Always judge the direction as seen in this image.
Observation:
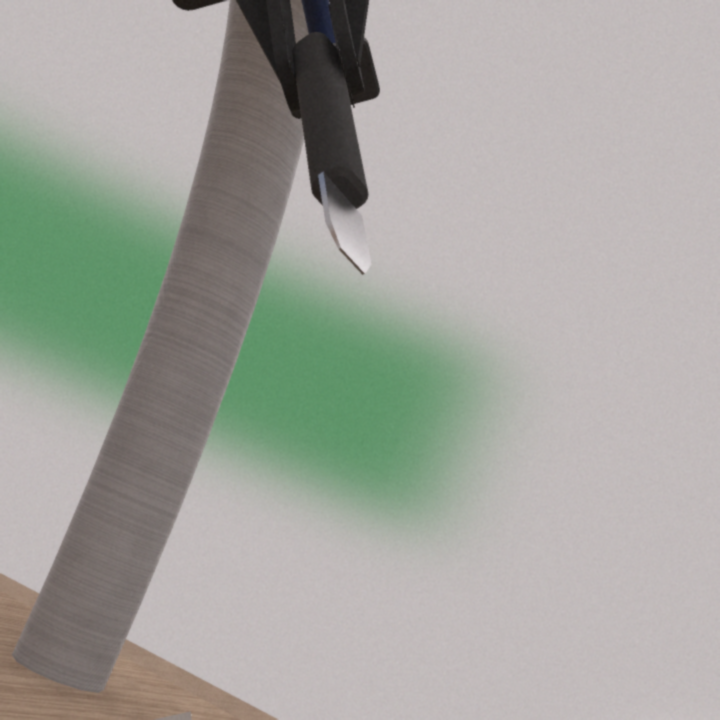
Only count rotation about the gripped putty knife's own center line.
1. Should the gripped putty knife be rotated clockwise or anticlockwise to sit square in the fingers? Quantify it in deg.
21 degrees clockwise
